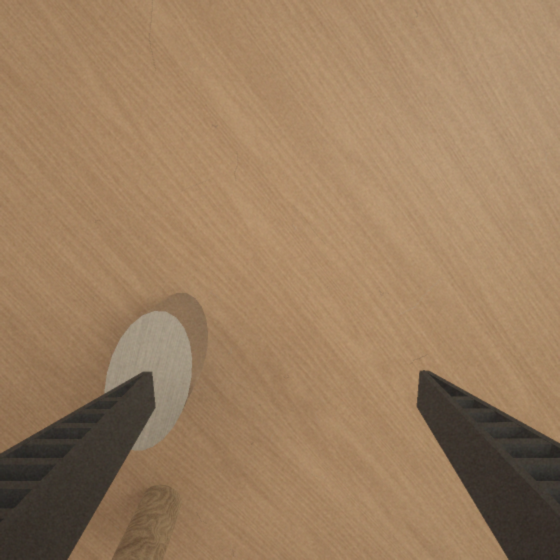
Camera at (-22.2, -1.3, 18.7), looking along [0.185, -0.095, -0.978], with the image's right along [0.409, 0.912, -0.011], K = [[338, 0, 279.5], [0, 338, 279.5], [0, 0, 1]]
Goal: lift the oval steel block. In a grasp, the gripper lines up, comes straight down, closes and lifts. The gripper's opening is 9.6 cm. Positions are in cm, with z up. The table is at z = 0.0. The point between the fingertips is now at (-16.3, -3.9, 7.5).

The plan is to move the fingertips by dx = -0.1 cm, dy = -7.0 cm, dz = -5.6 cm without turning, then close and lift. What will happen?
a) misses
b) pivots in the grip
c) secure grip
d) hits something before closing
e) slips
c
